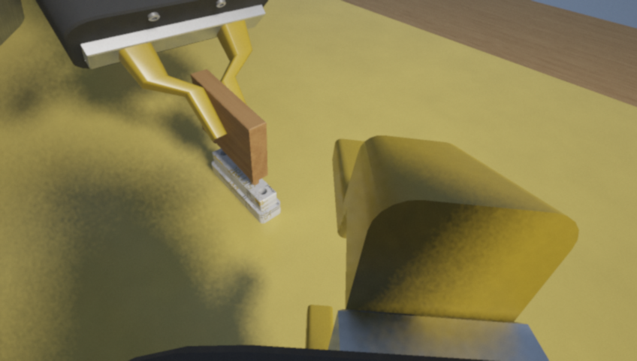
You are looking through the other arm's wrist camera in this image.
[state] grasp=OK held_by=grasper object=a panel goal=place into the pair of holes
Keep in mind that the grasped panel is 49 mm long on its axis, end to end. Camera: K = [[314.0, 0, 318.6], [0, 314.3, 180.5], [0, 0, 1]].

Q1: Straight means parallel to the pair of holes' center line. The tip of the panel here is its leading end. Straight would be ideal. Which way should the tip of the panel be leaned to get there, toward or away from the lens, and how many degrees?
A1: Toward the lens, 4°

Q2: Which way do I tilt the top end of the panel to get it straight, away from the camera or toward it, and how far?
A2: Away from the camera, 4 degrees

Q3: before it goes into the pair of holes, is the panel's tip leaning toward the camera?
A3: no

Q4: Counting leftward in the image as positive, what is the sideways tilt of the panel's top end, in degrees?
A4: -2°

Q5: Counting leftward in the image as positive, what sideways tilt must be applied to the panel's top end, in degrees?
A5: 2°

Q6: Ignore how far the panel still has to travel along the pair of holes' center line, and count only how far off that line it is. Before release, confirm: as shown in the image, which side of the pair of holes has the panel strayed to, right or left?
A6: Left

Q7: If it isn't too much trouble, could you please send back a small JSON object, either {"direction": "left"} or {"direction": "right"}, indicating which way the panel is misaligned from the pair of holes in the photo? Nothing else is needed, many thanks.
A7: {"direction": "left"}

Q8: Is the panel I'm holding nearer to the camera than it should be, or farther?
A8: It's farther than it should be.
